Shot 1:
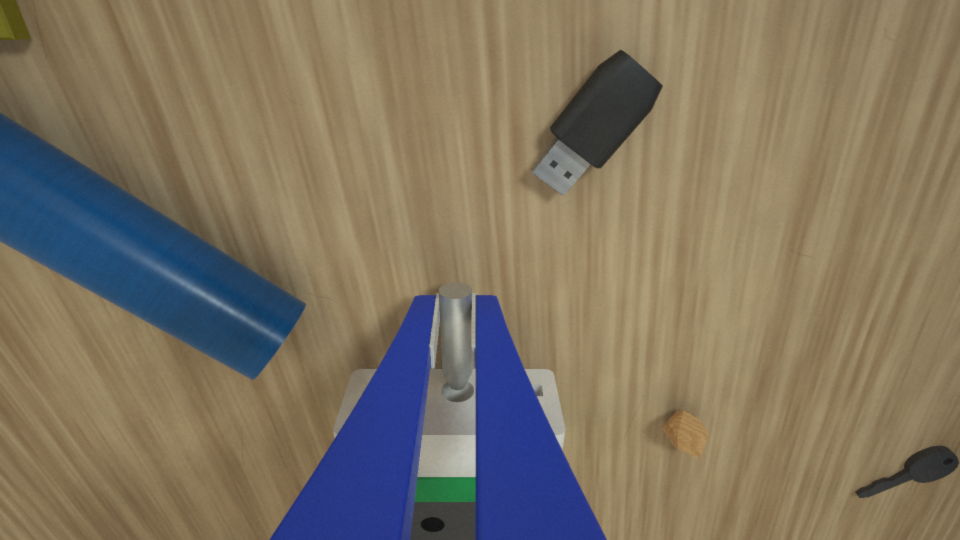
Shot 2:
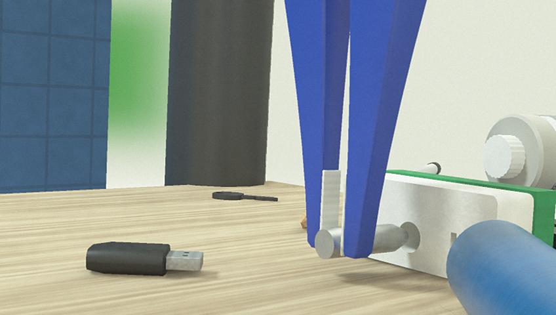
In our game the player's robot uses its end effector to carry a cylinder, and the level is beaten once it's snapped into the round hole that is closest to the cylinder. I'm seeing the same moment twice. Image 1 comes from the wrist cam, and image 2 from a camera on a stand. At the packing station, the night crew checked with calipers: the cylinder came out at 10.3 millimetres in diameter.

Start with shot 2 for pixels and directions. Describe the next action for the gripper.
It's lined up and straight, so guide it straight in.
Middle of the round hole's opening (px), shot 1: (457, 390)
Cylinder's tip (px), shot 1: (457, 384)
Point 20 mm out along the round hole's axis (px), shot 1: (456, 344)
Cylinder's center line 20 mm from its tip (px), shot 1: (456, 337)
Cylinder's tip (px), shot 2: (402, 236)
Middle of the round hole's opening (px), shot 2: (408, 237)
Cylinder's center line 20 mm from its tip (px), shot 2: (363, 240)
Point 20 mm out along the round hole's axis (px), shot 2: (369, 240)
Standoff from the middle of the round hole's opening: 3.1 mm
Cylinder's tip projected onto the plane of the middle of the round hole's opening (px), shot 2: (408, 236)
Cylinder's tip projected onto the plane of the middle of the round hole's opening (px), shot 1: (457, 391)
